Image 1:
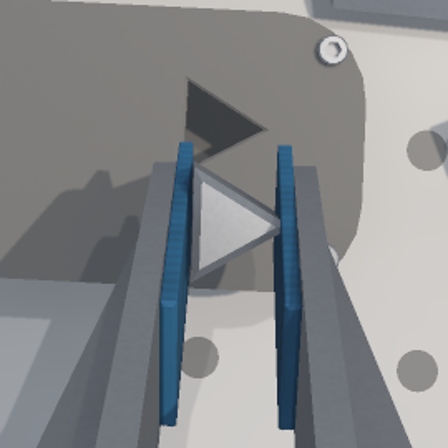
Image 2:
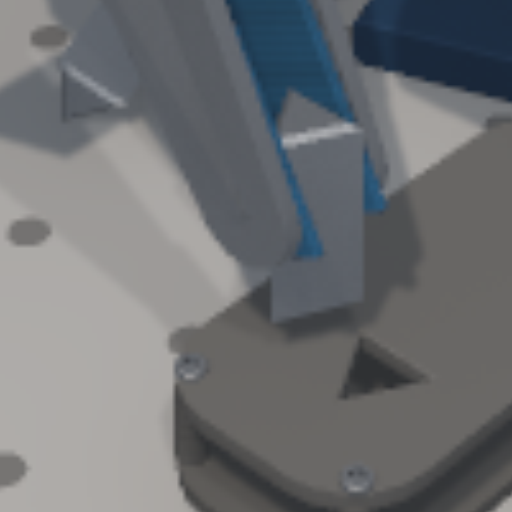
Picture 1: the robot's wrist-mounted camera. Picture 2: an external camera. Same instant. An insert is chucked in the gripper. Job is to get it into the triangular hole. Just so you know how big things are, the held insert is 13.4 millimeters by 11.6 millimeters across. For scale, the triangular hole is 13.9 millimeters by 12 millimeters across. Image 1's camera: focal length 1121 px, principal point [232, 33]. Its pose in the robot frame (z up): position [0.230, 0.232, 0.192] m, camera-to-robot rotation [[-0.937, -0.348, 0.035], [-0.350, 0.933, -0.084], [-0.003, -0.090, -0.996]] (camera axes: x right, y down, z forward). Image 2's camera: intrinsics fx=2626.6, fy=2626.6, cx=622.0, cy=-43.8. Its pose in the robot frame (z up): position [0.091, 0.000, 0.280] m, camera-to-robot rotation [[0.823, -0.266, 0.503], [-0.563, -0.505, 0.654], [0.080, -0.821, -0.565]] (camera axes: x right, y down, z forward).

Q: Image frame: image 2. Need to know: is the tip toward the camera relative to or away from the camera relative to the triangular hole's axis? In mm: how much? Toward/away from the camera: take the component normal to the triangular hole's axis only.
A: away, 6.4 mm
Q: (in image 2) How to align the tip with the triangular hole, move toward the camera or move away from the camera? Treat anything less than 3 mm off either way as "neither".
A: toward
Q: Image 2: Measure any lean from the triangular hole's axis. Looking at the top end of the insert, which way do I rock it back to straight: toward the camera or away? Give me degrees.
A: Away from the camera, 1.7°
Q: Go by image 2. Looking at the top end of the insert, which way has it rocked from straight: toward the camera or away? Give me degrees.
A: Toward the camera, 1.7°
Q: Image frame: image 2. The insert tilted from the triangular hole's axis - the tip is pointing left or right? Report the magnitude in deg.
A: right, 1.5°
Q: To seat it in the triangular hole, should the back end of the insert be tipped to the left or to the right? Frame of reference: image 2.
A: right
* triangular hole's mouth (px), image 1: [211, 127]
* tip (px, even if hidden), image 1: [218, 207]
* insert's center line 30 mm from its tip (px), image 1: [225, 223]
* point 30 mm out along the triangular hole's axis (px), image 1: [206, 125]
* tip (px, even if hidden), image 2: [309, 298]
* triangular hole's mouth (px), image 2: [377, 368]
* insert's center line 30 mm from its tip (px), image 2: [306, 136]
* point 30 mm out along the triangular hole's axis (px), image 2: [383, 205]
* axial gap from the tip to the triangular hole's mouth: 7.3 mm
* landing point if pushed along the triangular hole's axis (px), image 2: [308, 336]
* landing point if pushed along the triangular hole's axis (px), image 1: [219, 204]
